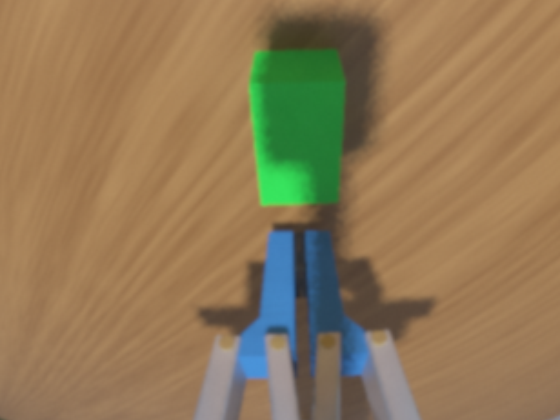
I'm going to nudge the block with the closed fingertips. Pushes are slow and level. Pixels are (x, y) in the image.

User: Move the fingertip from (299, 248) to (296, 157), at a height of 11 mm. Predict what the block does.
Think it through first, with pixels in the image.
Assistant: In the image, it goes mostly up.
The center of mass is at (297, 129).
The push's line passes through the center of mass.
Pushing up, through the center of mass, slides it with almost no turn.
Answer: It slides along with almost no turn.
